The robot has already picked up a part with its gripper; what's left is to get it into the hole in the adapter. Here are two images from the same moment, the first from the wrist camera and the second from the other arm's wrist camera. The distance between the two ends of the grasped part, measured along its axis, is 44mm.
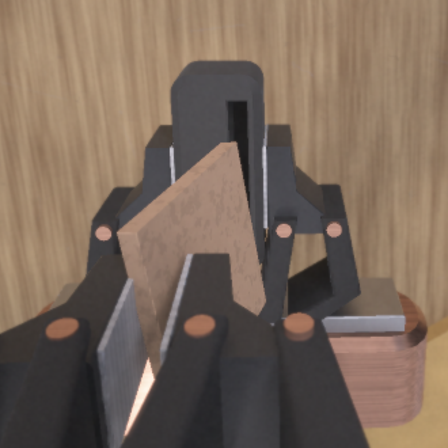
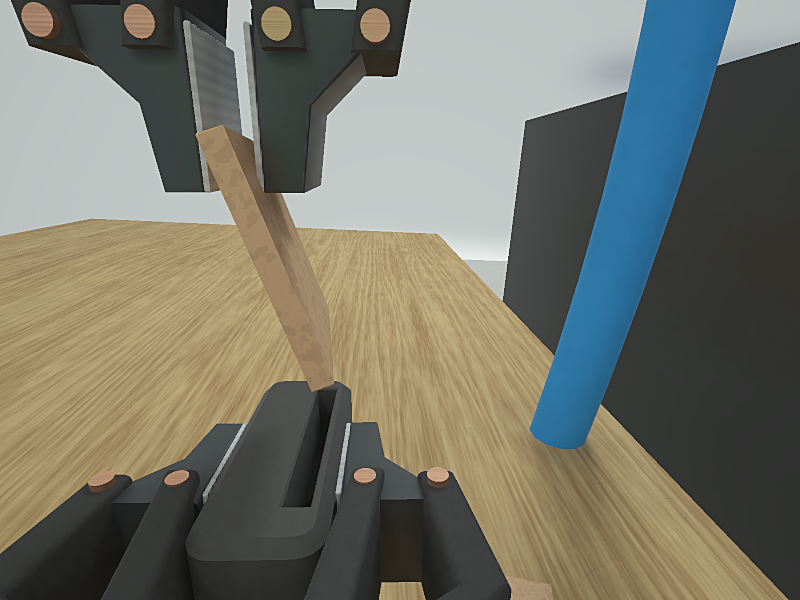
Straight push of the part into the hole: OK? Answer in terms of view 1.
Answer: Not yet. Swing the part's rear end 18° right and 5° to the near side, pivoting on its leading end. Roll it 9° clockwise, as seen from its rear end. Move the part 3.5 mm left and 1.4 mm to the near side. Then guide it straight in.
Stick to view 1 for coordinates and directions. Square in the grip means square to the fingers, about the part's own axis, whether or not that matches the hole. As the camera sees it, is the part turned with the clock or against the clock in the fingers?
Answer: against
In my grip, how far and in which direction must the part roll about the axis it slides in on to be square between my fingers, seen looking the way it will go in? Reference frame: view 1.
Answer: 9° clockwise
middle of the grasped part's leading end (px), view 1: (244, 224)
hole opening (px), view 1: (239, 176)
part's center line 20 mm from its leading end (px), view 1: (210, 268)
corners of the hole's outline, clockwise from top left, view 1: (227, 101), (247, 101), (250, 246), (232, 247)
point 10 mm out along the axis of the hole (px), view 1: (236, 191)
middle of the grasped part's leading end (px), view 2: (322, 342)
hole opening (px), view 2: (315, 434)
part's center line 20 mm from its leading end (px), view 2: (286, 258)
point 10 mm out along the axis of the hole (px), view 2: (313, 398)
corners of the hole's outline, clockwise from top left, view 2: (317, 388), (337, 388), (310, 505), (281, 505)
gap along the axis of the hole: 25.1 mm
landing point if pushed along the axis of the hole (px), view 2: (327, 439)
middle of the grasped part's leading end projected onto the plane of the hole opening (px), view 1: (250, 182)
